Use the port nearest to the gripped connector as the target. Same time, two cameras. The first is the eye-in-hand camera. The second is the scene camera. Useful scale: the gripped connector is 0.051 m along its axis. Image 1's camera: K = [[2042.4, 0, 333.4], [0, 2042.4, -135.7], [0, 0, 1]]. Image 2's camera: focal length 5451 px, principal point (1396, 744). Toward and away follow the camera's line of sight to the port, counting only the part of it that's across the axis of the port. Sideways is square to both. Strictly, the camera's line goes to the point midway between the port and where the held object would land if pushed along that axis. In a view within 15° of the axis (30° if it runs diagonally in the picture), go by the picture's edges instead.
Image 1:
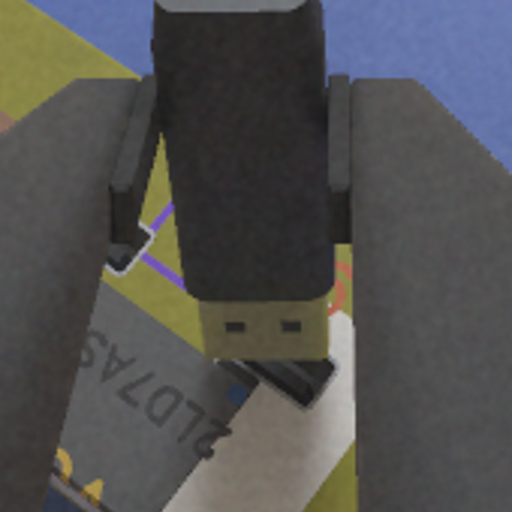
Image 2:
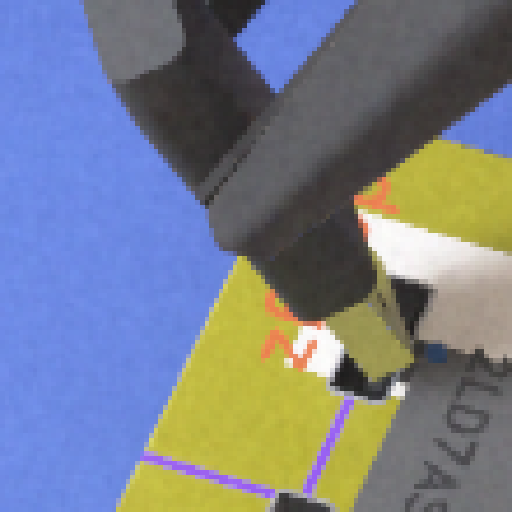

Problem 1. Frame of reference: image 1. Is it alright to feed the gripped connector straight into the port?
No. Tilt the gripped connector's back end 9.9° left and 12.2° closer to the camera, pivoting on its lower end. Twist it 37.8° clockwise, as seen from its back end. Then slide it straight in.

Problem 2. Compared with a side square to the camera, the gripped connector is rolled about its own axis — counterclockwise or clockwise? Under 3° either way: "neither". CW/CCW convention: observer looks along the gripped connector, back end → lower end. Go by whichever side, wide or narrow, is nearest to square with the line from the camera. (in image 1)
clockwise

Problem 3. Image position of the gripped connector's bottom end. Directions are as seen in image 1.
(267, 341)

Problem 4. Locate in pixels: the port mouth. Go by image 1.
(271, 351)

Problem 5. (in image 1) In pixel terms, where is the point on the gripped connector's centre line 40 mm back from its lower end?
(241, 66)

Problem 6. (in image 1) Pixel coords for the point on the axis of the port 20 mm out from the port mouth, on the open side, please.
(240, 278)

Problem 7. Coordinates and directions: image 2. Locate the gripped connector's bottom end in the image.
(377, 321)

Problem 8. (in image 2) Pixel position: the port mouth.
(381, 338)

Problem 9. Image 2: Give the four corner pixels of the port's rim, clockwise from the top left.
(381, 274), (434, 289), (381, 403), (328, 387)

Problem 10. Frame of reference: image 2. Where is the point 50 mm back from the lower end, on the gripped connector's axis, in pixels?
(134, 18)

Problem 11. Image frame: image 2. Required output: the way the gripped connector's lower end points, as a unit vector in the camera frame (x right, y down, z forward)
[0.23, 0.43, 0.87]

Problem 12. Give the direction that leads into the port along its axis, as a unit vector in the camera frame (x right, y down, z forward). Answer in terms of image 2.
[-0.04, 0.45, 0.89]

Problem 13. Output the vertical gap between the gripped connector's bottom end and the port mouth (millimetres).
2.9 mm

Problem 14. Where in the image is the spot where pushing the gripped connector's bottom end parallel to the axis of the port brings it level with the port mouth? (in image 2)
(381, 338)

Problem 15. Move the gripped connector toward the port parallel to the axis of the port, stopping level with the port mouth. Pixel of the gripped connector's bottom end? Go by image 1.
(271, 351)
